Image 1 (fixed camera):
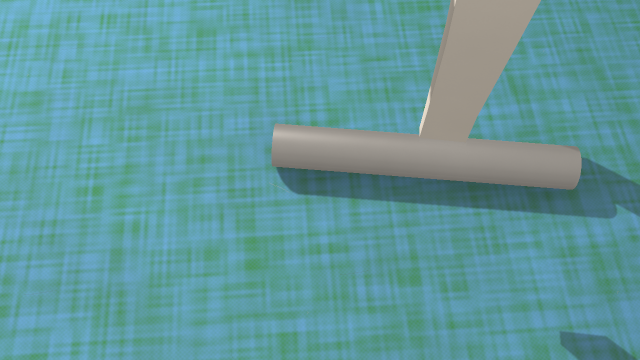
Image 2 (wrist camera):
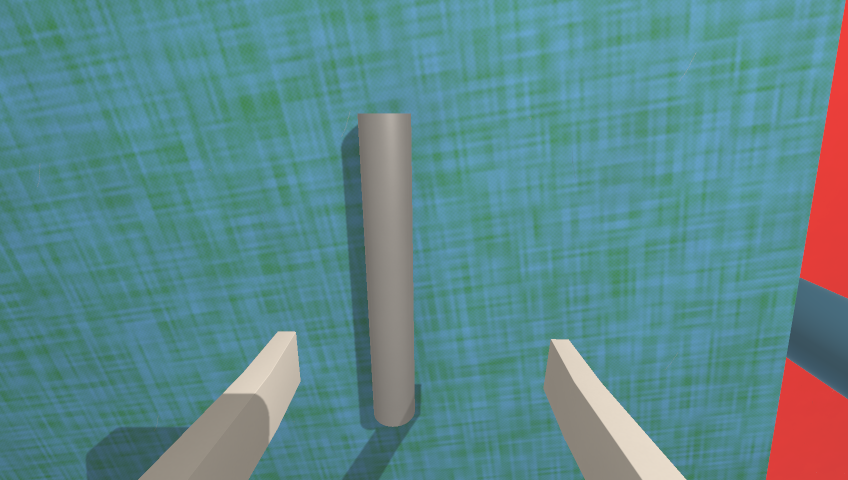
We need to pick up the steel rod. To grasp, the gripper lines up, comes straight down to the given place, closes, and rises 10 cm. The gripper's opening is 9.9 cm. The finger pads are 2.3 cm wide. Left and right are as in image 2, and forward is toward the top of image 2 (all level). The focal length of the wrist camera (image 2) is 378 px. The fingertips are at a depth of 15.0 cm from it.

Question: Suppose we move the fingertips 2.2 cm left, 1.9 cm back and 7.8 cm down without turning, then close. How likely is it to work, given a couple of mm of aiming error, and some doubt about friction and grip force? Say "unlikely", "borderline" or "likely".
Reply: likely

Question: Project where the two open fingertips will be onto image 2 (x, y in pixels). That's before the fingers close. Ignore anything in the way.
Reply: (308, 305) and (469, 310)

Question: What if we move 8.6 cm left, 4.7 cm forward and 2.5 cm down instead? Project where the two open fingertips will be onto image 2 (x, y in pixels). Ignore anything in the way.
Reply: (104, 224) and (336, 231)

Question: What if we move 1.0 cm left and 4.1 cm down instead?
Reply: (305, 307) and (502, 312)

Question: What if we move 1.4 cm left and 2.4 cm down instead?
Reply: (284, 325) and (500, 331)

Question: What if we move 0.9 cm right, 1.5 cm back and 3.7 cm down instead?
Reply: (343, 339) and (540, 344)
